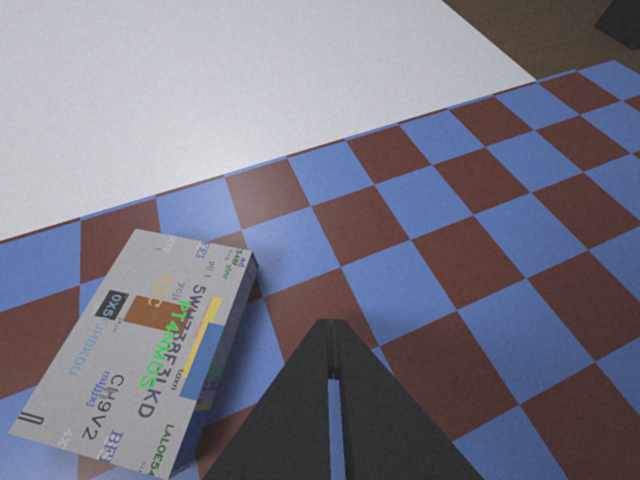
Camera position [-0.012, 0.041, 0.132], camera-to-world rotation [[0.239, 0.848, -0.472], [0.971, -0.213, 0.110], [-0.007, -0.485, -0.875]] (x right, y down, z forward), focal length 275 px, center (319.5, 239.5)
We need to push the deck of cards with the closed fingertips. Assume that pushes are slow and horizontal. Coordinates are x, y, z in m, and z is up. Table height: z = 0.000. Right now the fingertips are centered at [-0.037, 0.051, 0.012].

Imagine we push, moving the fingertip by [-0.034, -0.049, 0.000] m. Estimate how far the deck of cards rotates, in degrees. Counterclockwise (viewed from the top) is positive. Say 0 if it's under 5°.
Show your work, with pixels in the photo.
The push goes from [330, 323] to [210, 277].
In the photo, it goes mostly left.
The center of mass is at [159, 332]. Projected to the push's height, it's at [155, 330].
The push's line passes above the center of mass.
Pushing left, above the center of mass, turns it counterclockwise.
Answer: 20
